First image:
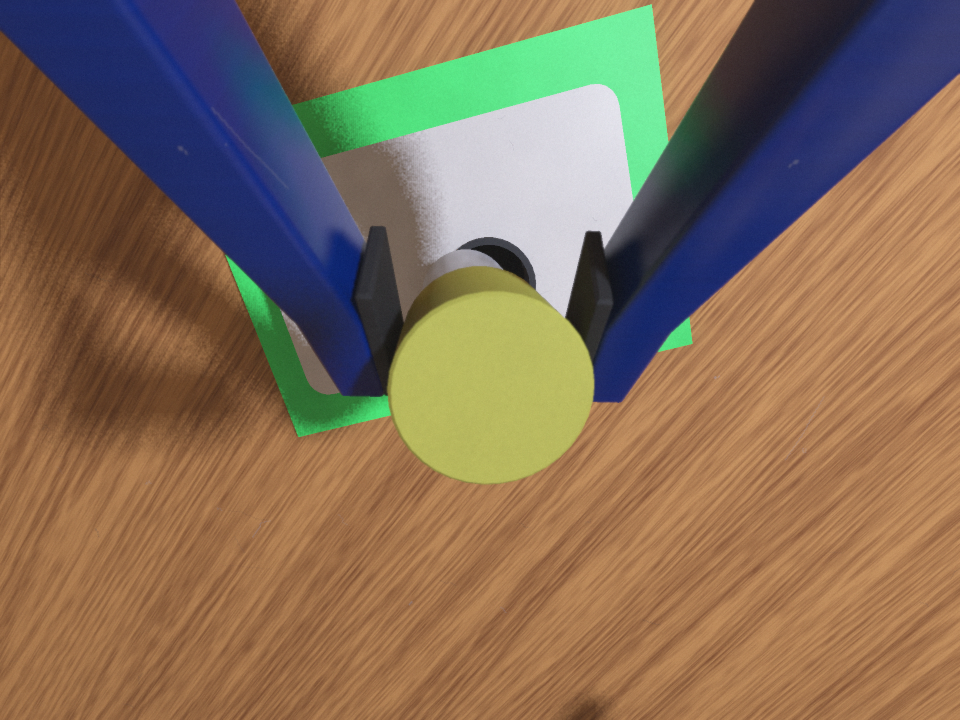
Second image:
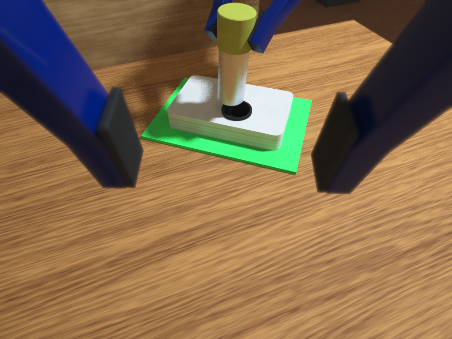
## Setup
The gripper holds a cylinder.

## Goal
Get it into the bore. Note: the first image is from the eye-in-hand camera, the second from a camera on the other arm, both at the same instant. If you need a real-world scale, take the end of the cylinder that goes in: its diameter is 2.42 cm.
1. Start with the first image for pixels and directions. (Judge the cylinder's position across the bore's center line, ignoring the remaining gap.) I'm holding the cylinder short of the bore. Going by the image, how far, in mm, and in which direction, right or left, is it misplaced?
6.8 mm, left
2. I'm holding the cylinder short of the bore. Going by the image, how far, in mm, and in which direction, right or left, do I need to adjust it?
6.8 mm, right
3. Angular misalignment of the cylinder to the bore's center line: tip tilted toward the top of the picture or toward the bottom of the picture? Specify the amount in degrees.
0 deg
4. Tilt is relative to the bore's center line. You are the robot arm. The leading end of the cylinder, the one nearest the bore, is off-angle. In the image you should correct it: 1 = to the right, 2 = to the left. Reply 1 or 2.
1
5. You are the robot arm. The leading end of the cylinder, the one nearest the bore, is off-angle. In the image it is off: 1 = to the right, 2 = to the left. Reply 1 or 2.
2
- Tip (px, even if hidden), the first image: (465, 292)
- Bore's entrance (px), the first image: (488, 286)
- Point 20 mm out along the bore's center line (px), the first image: (490, 299)
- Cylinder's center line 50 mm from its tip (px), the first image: (478, 340)
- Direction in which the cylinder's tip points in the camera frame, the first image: [-0.08, -0.31, 0.95]
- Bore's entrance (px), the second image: (236, 108)
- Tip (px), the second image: (230, 99)
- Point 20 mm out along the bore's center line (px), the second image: (237, 90)
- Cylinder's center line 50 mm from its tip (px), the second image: (234, 47)
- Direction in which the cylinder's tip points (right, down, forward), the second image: [-0.05, 0.63, 0.78]
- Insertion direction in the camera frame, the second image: [0.00, 0.66, 0.75]
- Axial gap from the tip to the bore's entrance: 8.5 mm
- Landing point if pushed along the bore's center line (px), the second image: (230, 106)
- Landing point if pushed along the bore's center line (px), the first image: (465, 287)
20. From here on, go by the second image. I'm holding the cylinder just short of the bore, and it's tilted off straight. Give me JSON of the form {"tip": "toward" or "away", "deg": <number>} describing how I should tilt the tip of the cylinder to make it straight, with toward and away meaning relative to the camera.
{"tip": "toward", "deg": 2}
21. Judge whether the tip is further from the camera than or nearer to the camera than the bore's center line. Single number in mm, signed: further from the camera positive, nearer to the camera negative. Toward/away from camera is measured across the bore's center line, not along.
3.3
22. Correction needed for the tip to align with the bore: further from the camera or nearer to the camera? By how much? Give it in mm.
Nearer, 3.3 mm
